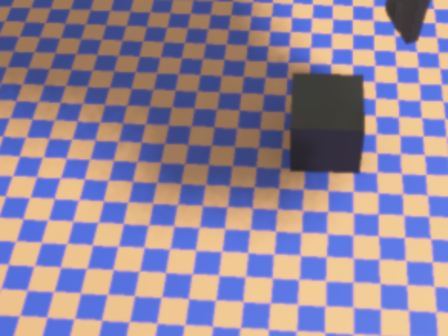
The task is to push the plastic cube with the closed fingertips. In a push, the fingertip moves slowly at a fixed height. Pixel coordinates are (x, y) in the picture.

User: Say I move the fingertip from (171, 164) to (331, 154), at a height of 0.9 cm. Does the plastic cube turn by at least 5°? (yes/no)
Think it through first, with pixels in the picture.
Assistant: In the picture, it goes mostly right.
The center of mass is at (326, 123). Projected to the push's height, it's at (326, 128).
The push's line passes below the center of mass.
Pushing right, below the center of mass, turns it counterclockwise.
Answer: yes
